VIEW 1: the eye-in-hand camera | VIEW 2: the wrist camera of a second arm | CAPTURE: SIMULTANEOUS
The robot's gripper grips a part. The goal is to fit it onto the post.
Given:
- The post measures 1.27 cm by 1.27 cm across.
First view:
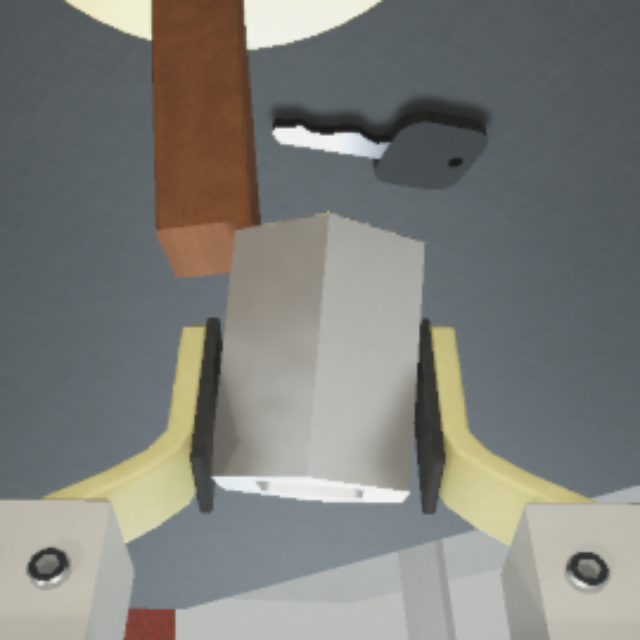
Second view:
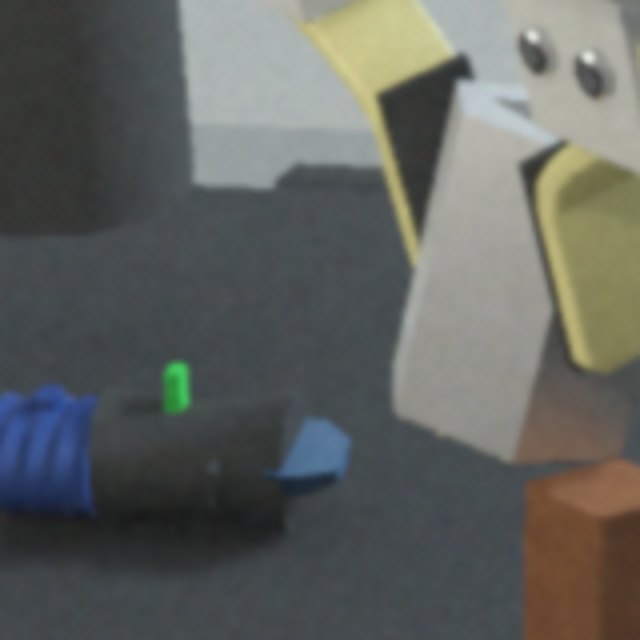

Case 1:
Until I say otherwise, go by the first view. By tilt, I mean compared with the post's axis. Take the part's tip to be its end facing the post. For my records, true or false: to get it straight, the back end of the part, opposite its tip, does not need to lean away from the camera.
True
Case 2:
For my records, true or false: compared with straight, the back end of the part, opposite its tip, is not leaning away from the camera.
False
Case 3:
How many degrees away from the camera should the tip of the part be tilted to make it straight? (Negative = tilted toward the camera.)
9.4°
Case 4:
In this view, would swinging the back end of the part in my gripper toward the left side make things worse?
Yes
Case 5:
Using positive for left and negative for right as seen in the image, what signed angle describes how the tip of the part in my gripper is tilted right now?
-9.5°
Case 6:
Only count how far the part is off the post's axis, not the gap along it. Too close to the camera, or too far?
Too close.
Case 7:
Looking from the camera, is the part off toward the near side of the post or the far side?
Near side
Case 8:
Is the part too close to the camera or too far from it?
Too close
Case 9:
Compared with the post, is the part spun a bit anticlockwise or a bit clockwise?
clockwise
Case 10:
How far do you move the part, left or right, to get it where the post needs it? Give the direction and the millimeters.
16 mm left
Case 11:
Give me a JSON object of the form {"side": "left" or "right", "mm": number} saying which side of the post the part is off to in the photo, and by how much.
{"side": "right", "mm": 16}
